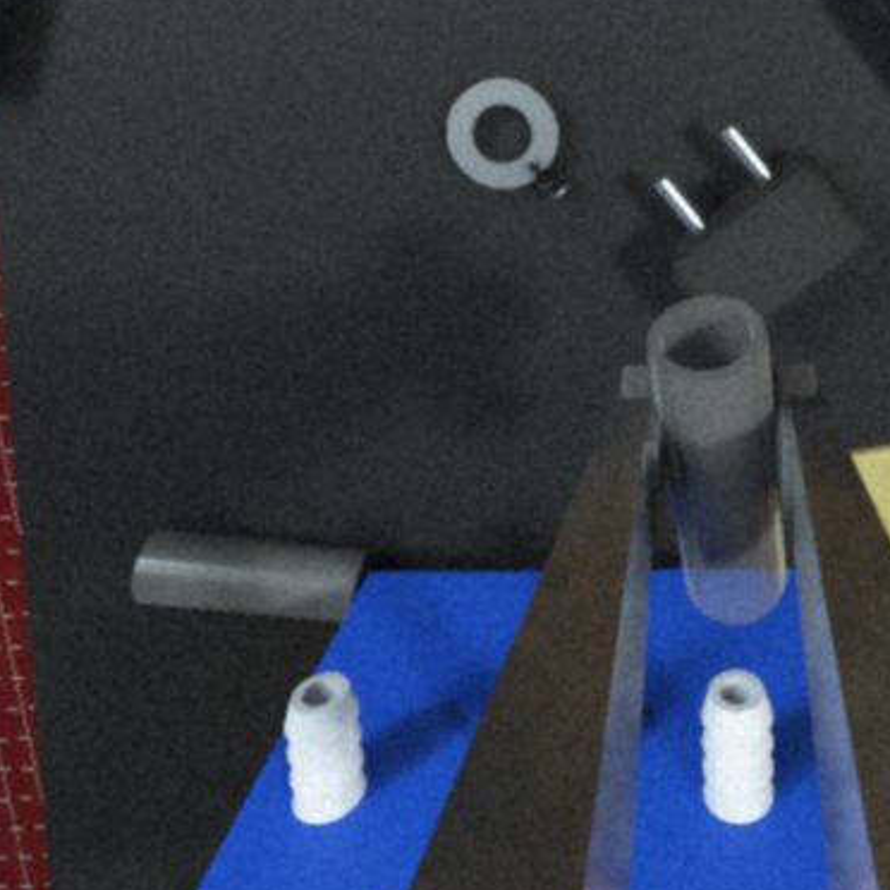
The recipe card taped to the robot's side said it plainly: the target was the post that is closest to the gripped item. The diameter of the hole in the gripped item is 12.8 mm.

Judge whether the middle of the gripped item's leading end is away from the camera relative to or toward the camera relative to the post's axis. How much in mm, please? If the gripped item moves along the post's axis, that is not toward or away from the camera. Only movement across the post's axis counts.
5.1 mm toward
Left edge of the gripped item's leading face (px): (686,578)
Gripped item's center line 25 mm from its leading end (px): (723,475)
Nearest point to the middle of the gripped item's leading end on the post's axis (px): (734,557)
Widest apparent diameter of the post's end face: 55 px
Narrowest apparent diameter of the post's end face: 42 px
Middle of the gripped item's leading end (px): (735,576)

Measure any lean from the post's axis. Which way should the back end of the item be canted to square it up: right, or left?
It should be canted right.

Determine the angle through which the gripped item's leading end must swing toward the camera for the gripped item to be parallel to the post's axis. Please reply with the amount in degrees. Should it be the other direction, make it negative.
+21

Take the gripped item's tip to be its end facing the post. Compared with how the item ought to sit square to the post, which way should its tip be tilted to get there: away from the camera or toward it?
Toward it
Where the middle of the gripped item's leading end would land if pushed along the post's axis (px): (738,714)
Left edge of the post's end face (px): (709,690)
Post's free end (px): (736,690)
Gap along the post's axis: 25.6 mm
